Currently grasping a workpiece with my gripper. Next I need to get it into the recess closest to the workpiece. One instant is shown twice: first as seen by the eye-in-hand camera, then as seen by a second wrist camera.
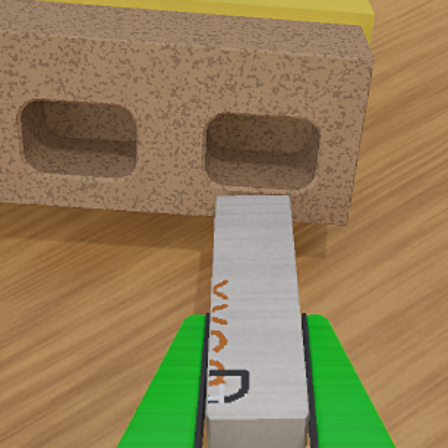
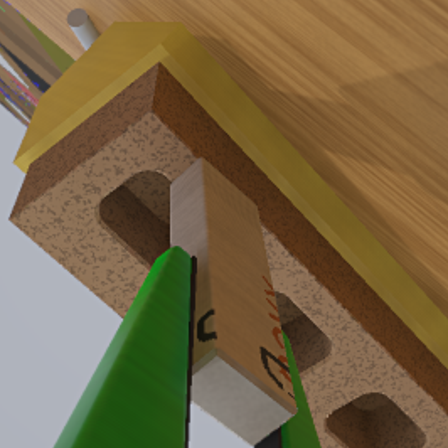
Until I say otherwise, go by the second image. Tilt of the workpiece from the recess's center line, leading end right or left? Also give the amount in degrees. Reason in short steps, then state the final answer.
Leading end at [214, 195]
50 mm back along its center line: [234, 389]
If it were straight, that would be at [211, 413]
The difference has a component of 20.5 px right
At about 8.28 px/mm, that's 20.5 / 8.28 = 2.5 mm
Its rear end leans asin(2.5 / 50) = 3° that way, so its leading end points left
So: 3° left

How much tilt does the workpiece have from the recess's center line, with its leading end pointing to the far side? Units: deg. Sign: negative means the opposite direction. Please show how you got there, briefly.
Leading end at [214, 195]
50 mm back along its center line: [234, 389]
If it were straight, that would be at [211, 413]
The difference has a component of 24.2 px to the near side
At about 6.01 px/mm, that's 24.2 / 6.01 = 4.0 mm
Its rear end leans asin(4.0 / 50) = 5° that way, so its leading end points to the far side
So: 5

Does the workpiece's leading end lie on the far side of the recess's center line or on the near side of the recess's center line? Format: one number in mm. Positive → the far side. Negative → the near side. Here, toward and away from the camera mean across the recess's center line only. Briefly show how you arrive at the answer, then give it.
The second image: leading end at [214, 195], recess at [160, 226]
The first image: leading end at [252, 210], recess at [261, 154]
Let g be the gap along the axis, d the offset away from the second image's camera, and s the offset to the right in the second image
s ≈ 9.0 mm
In the second image it looks -6.4 mm out along the axis: 0.57 g + 0.82 d - 0.04 s = -6.4
In the first image it looks 10.7 mm out along the axis: 0.44 g - 0.68 d + 0.58 s = 10.7
Solving: g = 0.5 mm, d = -7.7 mm
So: -7.7

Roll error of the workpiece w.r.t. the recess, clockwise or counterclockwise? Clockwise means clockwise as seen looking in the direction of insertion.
counterclockwise
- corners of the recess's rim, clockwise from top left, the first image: [207, 113], [322, 122], [313, 193], [203, 185]
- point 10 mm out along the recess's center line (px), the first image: [262, 180]
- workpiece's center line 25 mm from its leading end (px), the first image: [254, 298]
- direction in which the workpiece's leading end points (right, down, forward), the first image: [-0.02, -0.60, 0.80]
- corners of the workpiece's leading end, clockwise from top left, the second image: [173, 184], [201, 159], [253, 205], [226, 229]
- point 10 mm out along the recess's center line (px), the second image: [156, 260]
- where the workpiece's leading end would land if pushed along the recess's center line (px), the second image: [214, 193]
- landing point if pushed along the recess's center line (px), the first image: [252, 209]

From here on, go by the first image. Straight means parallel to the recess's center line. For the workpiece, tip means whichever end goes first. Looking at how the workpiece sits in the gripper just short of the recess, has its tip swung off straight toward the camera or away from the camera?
Its tip has swung 5° toward the camera.

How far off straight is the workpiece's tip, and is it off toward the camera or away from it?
5°, toward the camera
